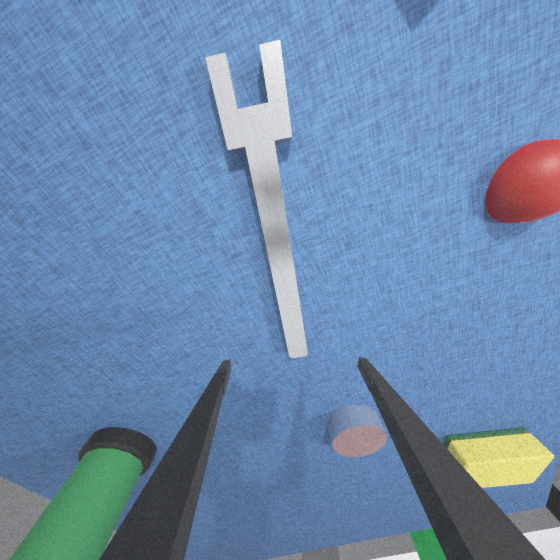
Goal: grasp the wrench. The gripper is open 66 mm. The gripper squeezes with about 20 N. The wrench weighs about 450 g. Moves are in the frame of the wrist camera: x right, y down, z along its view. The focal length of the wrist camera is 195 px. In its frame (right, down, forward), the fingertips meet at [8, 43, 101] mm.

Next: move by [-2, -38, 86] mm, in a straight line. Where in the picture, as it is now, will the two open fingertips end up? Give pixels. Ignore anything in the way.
[251, 284] and [319, 284]

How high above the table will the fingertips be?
-7 mm

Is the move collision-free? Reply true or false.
false

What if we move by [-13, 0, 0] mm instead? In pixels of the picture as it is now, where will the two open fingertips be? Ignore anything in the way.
[205, 363] and [332, 361]

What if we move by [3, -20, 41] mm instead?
[249, 312] and [339, 311]
